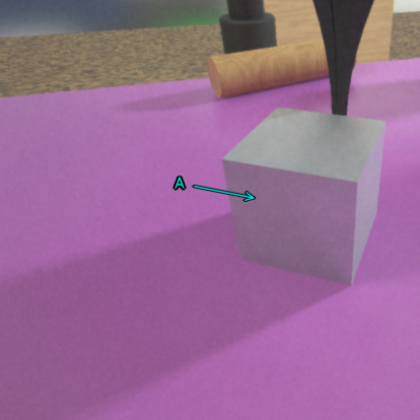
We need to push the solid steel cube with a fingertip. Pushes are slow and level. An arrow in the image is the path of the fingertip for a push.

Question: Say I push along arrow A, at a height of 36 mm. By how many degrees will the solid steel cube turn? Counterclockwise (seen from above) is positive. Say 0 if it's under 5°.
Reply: 14
